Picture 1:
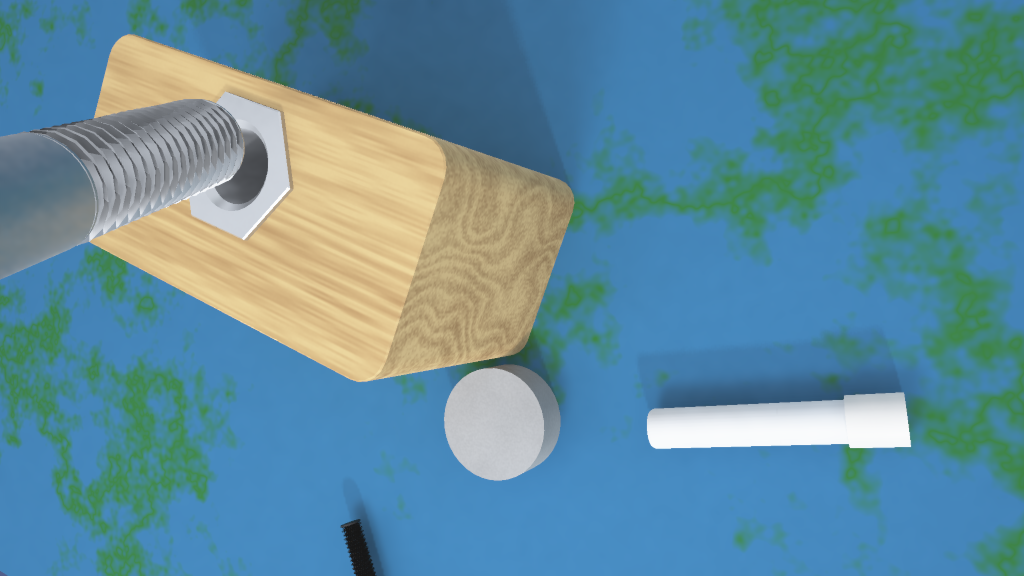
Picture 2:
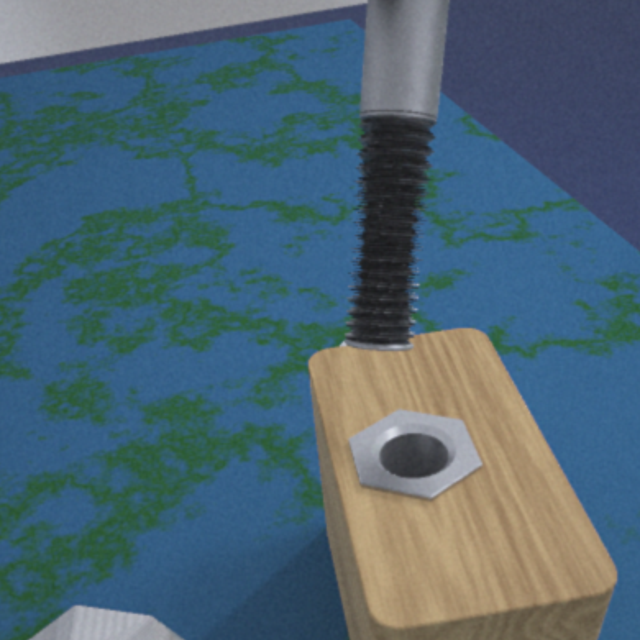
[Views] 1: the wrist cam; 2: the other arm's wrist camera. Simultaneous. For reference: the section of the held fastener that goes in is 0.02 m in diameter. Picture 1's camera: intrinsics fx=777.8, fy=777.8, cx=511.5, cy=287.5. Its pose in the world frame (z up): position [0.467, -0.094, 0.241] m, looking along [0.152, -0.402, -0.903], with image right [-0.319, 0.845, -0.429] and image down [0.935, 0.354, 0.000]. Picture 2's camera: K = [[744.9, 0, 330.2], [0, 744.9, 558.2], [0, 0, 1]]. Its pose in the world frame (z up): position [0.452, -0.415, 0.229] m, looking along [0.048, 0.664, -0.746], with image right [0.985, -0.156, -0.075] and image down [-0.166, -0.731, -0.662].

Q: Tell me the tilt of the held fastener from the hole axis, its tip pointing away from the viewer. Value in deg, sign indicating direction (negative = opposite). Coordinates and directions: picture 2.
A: -26
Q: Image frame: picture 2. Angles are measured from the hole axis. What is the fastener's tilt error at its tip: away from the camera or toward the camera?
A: The tip is off by 26° toward the camera.
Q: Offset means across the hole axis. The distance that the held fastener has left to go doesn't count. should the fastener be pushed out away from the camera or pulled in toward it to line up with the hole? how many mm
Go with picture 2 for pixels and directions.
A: pulled in toward the camera, 14.3 mm
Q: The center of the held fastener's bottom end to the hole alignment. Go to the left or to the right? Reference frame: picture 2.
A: Right
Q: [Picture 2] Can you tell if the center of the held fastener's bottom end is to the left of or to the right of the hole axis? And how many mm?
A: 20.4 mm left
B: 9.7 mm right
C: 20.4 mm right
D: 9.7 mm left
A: D
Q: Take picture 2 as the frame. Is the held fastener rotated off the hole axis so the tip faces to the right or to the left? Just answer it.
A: Left
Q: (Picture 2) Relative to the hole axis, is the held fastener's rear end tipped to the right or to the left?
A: Right
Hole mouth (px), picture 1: (233, 165)
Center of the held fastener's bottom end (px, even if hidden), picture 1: (204, 141)
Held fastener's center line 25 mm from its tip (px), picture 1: (144, 160)
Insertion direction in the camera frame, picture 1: [0.43, 0.00, 0.90]
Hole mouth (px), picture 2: (413, 450)
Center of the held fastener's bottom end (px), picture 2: (378, 346)
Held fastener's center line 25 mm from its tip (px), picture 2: (386, 250)
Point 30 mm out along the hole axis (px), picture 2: (414, 361)
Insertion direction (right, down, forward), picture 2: [0.08, 0.66, 0.75]
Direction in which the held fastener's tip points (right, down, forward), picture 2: [-0.06, 0.92, 0.39]
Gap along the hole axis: 25.7 mm
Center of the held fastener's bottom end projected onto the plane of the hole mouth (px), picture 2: (380, 420)
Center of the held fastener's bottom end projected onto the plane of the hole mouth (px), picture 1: (283, 158)
